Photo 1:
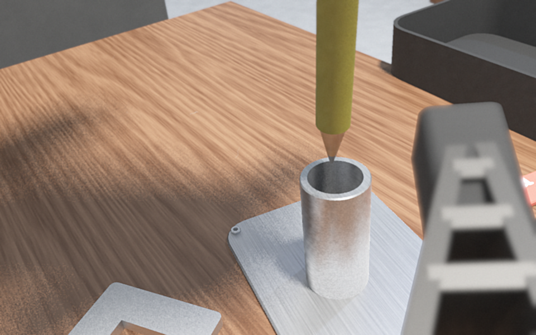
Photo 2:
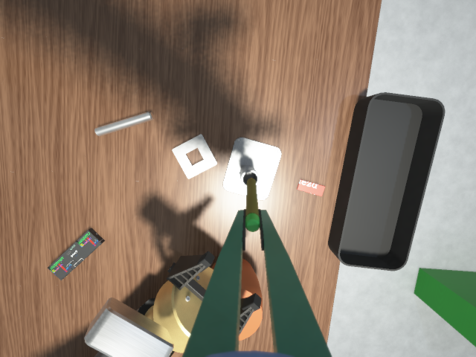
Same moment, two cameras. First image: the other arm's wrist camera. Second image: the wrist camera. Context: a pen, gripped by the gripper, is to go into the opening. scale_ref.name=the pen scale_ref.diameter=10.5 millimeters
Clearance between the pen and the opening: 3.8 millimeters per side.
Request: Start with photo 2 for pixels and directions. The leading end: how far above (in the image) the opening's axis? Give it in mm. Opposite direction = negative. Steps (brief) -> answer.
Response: Leading end at [251, 177], opening at [250, 179]
Gap along the axis ≈ 3.9 mm
Pushed straight in, it lands at [251, 177]
Its miss has a component of 2.0 px up in the image
Scale that way ≈ 0.81 px/mm
Offset = 2.0 / 0.81 = 2.5 mm
Answer: +2.5
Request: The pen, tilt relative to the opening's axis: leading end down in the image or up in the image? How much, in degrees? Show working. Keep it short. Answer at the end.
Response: Leading end at [251, 177]
50 mm back along its center line: [251, 194]
If it were straight, that would be at [255, 187]
The difference has a component of 6.8 px down in the image
At about 1.0 px/mm, that's 6.8 / 1.0 = 6.8 mm
Its rear end leans asin(6.8 / 50) = 8° that way, so its leading end points up in the image
Answer: Up, 8°
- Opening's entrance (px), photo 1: [335, 176]
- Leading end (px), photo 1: [331, 162]
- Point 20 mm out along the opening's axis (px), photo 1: [334, 122]
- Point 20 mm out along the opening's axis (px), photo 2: [251, 182]
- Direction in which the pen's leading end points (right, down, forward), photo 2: [0.07, -0.28, 0.96]
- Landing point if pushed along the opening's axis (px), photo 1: [331, 172]
